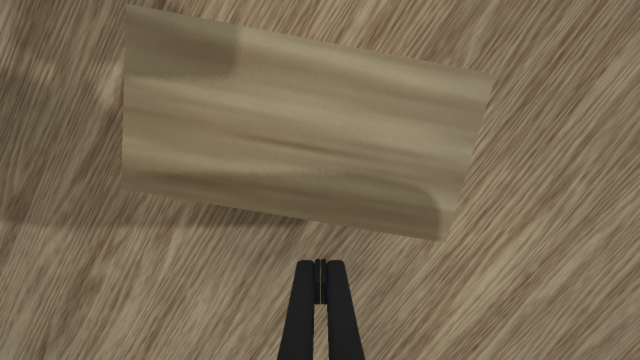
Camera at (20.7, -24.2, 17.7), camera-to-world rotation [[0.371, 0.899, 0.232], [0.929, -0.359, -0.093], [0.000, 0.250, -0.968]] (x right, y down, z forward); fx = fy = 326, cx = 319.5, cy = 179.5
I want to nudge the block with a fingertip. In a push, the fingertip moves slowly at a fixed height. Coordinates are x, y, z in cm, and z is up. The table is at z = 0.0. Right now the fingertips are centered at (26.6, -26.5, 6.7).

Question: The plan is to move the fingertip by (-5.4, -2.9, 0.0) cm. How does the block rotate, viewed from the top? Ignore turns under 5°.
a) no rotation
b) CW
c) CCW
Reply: b
